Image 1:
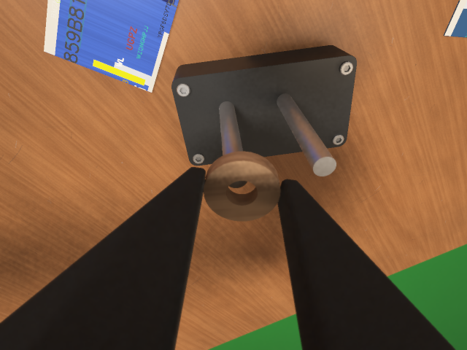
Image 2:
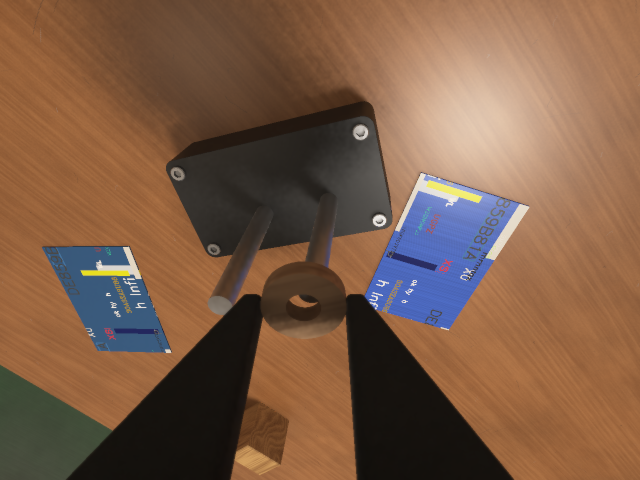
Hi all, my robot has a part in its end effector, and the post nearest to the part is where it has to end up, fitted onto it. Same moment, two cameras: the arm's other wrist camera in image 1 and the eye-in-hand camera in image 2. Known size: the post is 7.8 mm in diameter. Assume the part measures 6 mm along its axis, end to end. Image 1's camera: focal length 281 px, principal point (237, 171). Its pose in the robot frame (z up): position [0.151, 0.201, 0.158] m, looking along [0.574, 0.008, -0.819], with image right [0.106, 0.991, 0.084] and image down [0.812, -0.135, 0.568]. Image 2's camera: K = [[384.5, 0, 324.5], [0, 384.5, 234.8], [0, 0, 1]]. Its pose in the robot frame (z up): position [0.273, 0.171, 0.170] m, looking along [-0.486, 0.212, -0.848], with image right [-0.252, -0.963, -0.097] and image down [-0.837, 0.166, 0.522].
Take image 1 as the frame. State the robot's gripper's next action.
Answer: Swing the part's rear end 5° right, pivoting on its leading end. Shift the part 1.5 mm left and 0.8 mm to the near side. Then slide it straight on.
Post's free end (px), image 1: (236, 178)
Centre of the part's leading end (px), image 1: (241, 182)
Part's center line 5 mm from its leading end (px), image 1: (241, 191)
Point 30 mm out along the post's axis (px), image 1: (246, 252)
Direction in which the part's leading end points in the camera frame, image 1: [0.01, -0.56, 0.83]
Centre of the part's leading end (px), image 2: (304, 294)
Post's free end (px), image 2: (310, 292)
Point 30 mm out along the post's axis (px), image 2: (293, 379)
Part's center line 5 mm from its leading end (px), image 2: (303, 306)
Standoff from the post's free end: 1.3 mm
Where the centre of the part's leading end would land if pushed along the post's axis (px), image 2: (305, 291)
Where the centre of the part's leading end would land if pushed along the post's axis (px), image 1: (241, 180)
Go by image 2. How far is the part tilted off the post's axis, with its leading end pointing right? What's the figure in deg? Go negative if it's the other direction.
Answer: -5
